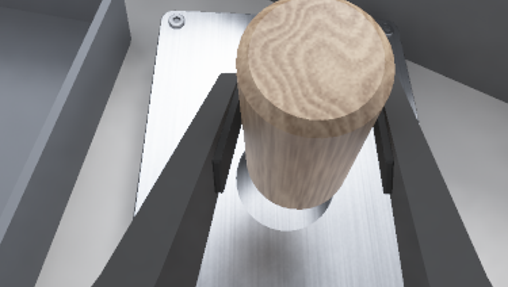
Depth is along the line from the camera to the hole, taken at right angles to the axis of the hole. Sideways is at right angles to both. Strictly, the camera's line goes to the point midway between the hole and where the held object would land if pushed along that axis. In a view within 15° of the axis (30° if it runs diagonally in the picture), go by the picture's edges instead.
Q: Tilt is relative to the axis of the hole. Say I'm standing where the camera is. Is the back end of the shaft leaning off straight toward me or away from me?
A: Toward
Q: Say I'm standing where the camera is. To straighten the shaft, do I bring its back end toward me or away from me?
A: Away
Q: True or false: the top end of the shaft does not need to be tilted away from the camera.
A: False
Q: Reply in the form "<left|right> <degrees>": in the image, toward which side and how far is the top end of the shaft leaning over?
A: left 4
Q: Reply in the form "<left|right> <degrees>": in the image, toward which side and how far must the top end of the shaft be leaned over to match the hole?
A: right 4
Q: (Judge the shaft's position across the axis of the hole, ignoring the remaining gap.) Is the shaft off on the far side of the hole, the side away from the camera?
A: No
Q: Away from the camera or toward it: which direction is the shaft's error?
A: Toward the camera.
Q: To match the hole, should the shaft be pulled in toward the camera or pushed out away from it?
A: Pushed out
